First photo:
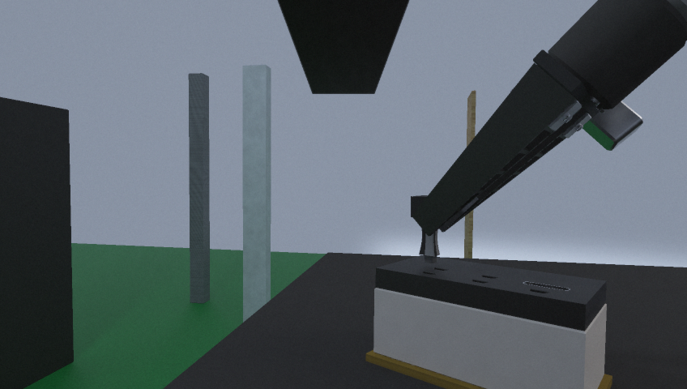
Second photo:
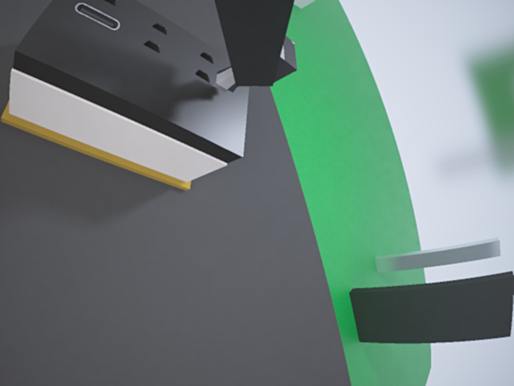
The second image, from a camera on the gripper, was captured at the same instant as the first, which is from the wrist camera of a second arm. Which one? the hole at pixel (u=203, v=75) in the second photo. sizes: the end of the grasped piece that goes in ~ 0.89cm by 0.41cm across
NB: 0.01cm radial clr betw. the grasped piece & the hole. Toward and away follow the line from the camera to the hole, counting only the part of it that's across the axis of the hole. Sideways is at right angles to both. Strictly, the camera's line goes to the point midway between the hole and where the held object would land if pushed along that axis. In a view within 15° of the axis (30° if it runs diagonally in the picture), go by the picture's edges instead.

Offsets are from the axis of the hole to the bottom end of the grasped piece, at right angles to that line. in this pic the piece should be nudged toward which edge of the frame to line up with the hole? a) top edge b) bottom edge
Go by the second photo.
a
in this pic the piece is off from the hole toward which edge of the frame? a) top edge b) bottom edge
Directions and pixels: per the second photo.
b
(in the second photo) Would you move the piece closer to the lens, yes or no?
Yes
